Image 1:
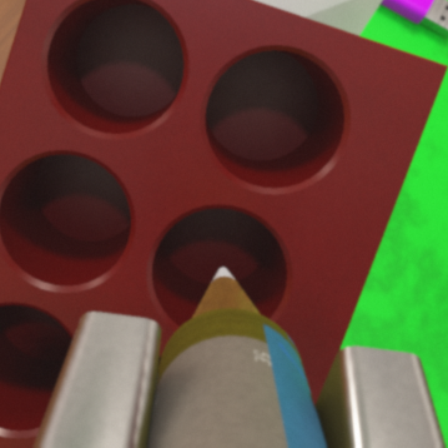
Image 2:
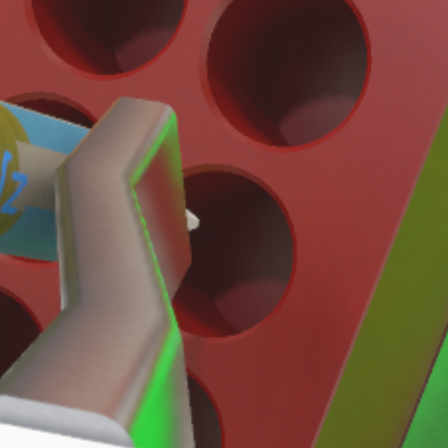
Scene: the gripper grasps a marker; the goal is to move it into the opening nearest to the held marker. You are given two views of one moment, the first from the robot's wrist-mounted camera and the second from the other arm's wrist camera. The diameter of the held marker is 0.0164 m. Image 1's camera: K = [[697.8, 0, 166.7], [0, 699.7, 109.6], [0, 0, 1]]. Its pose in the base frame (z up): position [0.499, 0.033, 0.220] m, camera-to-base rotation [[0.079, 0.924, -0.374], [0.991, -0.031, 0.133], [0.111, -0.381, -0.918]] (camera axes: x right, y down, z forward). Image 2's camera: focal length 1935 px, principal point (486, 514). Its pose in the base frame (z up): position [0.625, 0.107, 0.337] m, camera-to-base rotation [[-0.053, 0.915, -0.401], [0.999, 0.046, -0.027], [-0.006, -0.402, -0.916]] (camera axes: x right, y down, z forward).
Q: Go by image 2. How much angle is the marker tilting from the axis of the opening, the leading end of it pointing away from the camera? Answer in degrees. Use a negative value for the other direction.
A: 0
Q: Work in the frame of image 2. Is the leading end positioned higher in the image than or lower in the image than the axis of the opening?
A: Higher
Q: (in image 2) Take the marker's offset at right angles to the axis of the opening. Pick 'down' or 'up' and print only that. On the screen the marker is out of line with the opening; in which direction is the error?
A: up
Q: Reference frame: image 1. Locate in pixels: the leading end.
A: (223, 272)
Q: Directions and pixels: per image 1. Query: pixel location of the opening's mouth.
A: (219, 276)
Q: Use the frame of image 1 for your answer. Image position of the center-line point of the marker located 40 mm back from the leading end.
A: (231, 395)
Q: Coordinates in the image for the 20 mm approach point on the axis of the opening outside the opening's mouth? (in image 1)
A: (222, 321)
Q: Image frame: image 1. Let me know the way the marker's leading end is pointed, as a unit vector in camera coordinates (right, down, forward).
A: [0.06, -0.10, 0.99]
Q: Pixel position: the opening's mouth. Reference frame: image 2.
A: (211, 254)
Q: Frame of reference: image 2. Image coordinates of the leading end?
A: (193, 222)
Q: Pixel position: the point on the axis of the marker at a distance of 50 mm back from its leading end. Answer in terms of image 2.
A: (33, 186)
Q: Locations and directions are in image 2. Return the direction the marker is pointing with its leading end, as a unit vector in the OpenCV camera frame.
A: [0.22, -0.06, 0.97]
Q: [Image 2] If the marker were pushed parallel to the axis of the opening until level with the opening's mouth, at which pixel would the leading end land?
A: (215, 227)
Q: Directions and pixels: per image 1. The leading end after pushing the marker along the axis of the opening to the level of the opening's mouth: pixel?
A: (221, 255)
